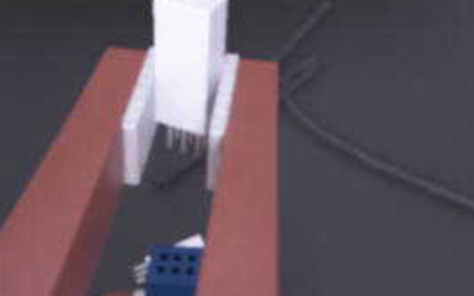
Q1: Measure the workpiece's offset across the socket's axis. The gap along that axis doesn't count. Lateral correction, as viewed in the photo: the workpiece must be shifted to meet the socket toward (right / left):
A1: Left
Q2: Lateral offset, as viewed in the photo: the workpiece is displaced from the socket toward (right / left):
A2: Right
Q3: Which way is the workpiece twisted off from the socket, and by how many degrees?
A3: Clockwise, 19°
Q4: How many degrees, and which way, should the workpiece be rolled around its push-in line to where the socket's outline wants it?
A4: 19° counterclockwise.
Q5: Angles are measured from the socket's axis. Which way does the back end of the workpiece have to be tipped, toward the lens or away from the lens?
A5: Toward the lens
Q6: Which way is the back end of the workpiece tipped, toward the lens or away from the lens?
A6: Away from the lens
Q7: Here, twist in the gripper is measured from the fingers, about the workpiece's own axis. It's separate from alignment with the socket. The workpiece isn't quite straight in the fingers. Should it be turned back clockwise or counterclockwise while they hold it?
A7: It should be turned back counterclockwise, 18 degrees.
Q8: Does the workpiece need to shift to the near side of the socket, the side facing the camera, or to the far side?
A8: near
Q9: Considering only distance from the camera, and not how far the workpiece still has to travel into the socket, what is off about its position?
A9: It is too far from the camera
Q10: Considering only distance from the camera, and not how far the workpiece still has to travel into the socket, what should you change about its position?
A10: Move it closer to the camera
